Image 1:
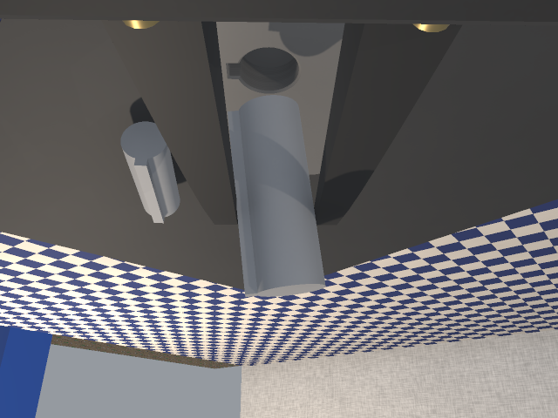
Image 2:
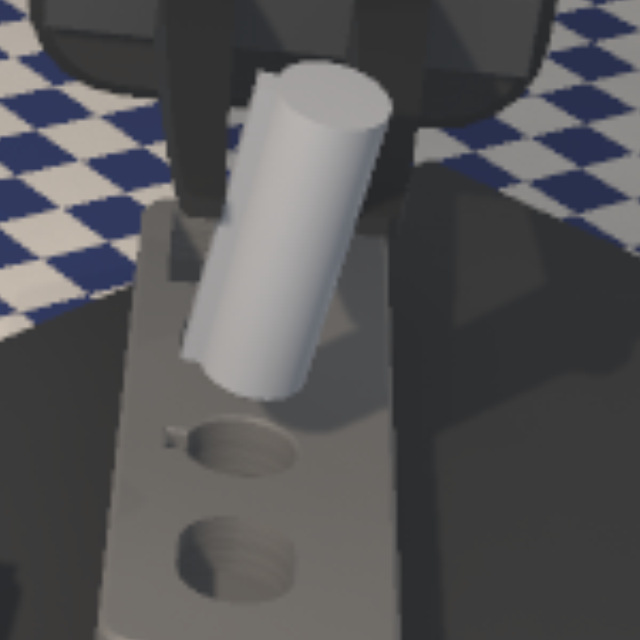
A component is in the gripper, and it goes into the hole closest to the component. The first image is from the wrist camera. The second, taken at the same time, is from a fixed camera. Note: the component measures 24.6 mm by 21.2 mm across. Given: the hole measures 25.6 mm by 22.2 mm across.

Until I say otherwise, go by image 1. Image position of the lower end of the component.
(268, 111)
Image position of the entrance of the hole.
(268, 71)
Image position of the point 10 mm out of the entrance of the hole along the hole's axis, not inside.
(268, 93)
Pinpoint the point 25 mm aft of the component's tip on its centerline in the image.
(276, 178)
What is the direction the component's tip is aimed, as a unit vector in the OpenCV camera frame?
[-0.12, -0.94, 0.31]
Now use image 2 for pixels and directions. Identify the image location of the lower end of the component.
(252, 364)
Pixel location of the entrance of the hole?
(241, 445)
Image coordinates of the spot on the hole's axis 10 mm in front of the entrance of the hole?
(247, 401)
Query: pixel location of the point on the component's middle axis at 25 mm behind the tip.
(284, 261)
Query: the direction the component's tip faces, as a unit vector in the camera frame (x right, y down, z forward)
[-0.19, 0.70, 0.69]
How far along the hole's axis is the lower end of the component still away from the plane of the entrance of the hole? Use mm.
18 mm
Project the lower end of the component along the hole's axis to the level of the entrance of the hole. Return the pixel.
(241, 445)
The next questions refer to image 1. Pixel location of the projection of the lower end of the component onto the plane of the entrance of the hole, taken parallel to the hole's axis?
(268, 71)
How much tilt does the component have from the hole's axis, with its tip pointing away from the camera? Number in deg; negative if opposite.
-8
